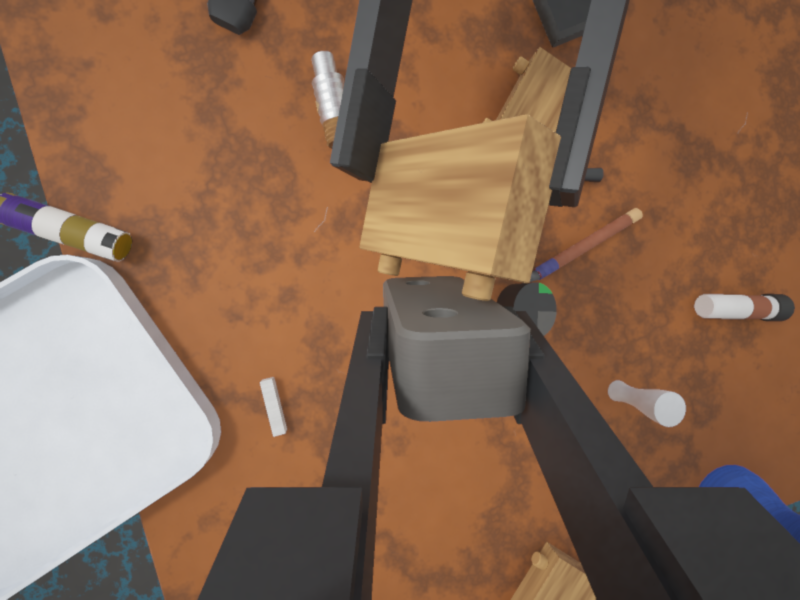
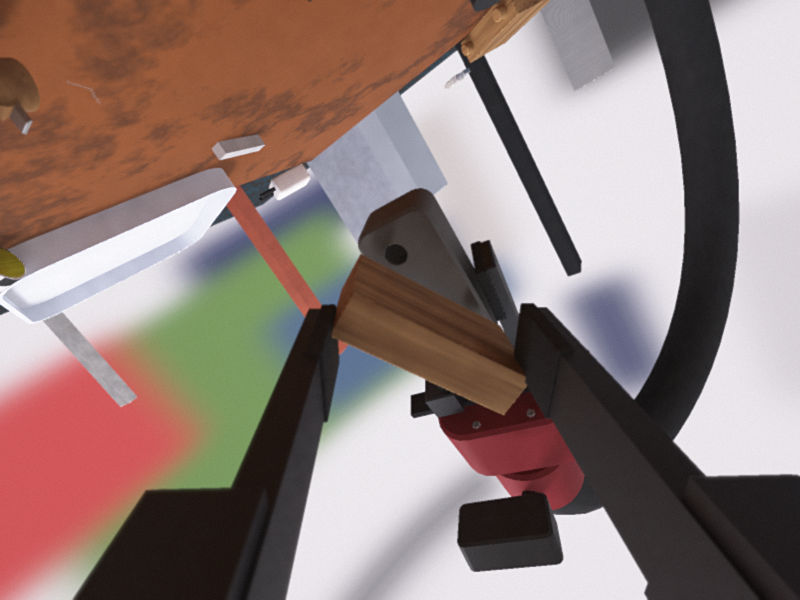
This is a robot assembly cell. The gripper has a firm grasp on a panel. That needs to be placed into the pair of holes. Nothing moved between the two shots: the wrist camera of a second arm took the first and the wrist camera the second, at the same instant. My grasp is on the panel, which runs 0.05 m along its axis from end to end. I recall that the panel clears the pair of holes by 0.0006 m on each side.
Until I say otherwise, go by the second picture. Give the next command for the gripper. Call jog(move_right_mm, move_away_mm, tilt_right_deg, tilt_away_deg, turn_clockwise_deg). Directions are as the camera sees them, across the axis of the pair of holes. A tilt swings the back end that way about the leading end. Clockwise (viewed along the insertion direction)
jog(0.3, -0.3, -8, 13, 30)
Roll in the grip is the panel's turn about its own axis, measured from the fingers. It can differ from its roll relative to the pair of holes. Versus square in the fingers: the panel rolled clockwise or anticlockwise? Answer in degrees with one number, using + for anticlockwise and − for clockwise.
-29
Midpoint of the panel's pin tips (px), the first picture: (425, 284)
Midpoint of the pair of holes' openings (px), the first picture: (426, 295)
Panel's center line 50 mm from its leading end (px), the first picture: (456, 141)
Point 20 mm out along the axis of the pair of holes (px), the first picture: (427, 238)
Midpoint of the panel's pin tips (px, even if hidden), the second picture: (421, 300)
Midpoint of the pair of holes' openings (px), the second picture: (422, 295)
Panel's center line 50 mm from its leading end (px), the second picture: (434, 358)
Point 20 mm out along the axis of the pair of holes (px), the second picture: (419, 321)
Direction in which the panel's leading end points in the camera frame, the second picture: [-0.04, -0.39, 0.92]
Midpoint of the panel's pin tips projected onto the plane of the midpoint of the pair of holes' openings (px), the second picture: (422, 295)
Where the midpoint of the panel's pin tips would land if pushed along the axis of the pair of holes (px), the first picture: (425, 295)
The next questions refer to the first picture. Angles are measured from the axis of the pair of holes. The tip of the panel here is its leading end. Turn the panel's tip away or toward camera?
away
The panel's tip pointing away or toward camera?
toward
